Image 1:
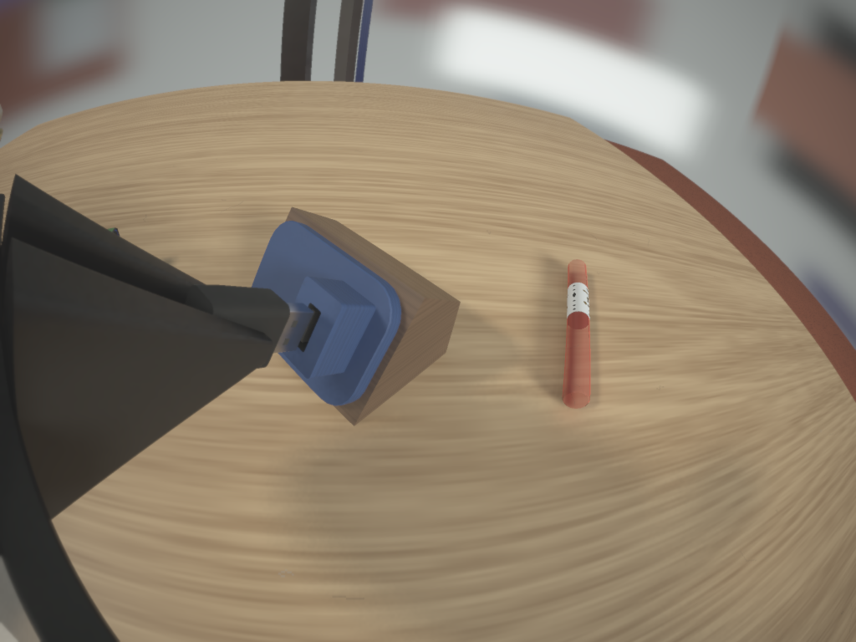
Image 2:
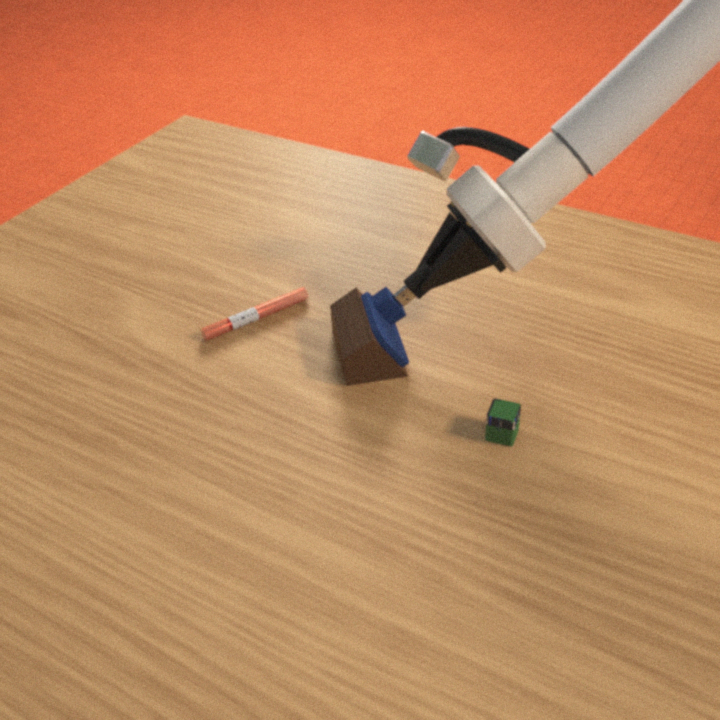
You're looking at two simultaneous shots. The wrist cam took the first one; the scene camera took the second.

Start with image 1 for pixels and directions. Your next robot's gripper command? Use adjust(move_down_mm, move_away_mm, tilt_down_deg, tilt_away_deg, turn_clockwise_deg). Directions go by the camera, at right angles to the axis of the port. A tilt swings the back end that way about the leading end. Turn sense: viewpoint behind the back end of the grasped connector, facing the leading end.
adjust(0.2, -1.0, -1, 7, 0)

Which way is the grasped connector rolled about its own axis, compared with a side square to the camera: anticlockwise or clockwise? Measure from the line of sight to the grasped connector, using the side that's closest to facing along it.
Clockwise
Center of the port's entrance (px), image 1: (306, 327)
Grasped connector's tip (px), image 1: (299, 327)
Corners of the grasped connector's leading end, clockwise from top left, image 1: (303, 302), (314, 312), (296, 351), (285, 341)
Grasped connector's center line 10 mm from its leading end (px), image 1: (272, 328)
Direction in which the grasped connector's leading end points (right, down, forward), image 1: [0.36, -0.01, 0.93]
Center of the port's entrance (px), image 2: (396, 300)
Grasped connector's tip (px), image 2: (398, 300)
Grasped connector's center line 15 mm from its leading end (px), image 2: (414, 287)
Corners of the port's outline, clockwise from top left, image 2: (390, 293), (400, 304), (401, 308), (392, 297)
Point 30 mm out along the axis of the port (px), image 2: (429, 278)
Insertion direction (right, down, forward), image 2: [-0.80, 0.54, 0.25]
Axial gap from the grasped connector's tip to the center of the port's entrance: 1.6 mm
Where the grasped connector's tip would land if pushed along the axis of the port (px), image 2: (396, 302)
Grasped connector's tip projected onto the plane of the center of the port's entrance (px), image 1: (303, 327)

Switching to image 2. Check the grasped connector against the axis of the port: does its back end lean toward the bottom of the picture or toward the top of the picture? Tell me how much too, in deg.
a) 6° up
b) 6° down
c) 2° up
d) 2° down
a

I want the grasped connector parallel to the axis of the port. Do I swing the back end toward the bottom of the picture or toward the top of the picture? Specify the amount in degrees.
6° down
